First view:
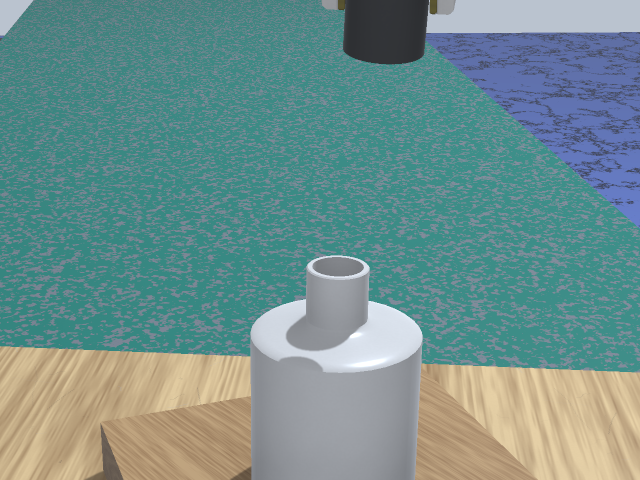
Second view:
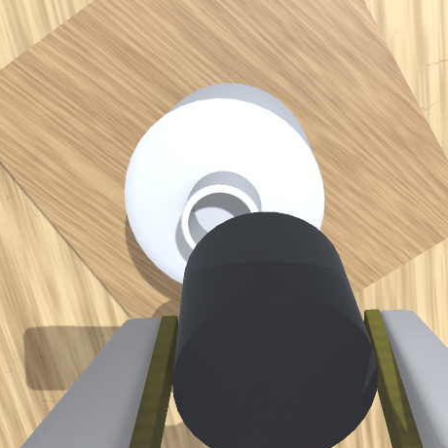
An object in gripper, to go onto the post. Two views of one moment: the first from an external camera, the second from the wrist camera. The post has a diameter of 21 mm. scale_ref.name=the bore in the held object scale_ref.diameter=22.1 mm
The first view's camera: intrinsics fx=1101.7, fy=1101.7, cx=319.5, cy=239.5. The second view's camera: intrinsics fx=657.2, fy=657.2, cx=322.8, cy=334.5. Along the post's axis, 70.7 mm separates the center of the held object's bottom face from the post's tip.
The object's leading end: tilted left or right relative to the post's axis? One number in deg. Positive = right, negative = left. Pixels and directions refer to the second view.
-2.8
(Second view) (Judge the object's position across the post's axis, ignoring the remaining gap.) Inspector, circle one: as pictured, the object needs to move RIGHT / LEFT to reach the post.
Left
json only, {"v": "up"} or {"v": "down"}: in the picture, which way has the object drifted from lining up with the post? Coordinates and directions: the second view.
{"v": "up"}
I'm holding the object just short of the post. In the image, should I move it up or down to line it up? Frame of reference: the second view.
down
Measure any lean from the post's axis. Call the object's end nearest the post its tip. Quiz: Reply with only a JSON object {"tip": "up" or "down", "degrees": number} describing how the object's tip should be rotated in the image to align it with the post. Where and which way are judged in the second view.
{"tip": "down", "degrees": 6.8}
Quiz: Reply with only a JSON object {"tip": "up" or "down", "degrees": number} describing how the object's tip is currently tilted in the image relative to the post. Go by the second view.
{"tip": "up", "degrees": 6.8}
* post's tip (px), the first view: (338,266)
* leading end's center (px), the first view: (383,51)
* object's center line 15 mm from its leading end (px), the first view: (386,4)
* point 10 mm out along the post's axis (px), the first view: (338,238)
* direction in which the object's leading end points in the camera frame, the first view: [-0.04, 0.88, 0.47]
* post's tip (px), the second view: (221,225)
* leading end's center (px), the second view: (265,287)
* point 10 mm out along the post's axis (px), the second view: (219,236)
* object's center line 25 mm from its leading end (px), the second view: (276,377)
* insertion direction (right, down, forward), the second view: [-0.08, -0.42, 0.90]
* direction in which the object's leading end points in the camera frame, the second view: [-0.13, -0.52, 0.84]
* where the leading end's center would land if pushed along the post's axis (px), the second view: (264,190)
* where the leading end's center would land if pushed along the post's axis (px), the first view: (375,259)
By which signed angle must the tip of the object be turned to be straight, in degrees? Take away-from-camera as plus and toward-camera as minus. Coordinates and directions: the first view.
-7.1°
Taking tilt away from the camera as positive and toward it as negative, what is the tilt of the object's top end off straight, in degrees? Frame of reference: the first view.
-7.1°
